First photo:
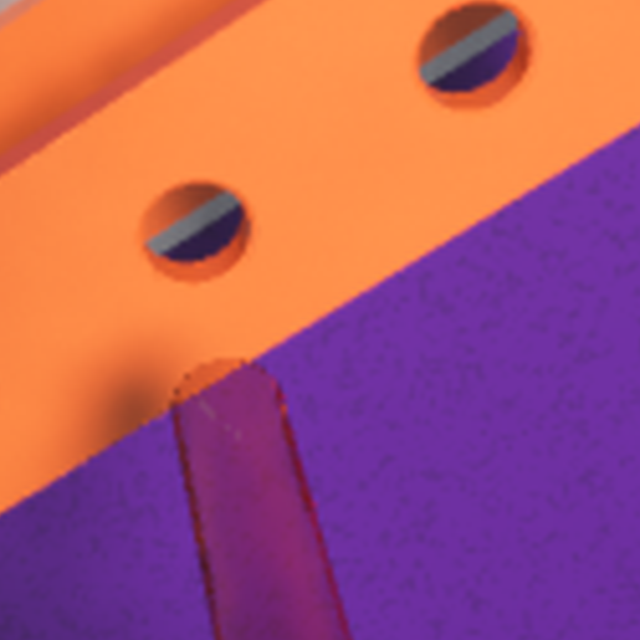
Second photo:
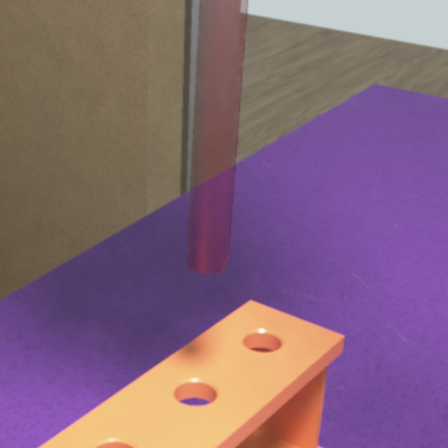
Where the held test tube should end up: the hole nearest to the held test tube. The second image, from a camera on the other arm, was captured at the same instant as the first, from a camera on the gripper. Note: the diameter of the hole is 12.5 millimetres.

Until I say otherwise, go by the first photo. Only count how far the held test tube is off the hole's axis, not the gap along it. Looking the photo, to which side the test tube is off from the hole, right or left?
Left
